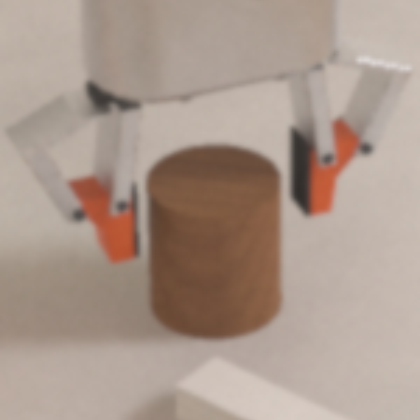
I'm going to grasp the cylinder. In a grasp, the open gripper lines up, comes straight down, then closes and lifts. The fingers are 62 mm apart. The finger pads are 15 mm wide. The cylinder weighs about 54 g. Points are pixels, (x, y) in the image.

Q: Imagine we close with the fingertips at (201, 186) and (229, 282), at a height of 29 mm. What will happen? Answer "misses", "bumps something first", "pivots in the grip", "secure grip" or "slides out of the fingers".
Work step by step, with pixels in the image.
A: Way in: clear.
The fingers overlap it by 22 mm from their tips.
Width at the pads: 46 mm
Once gripped, the pads press on it head-on.
Weight: about 54 g
Center of mass: (214, 241), 0 mm horizontally from the middle of where it's gripped
The pads can hold that.
Answer: secure grip
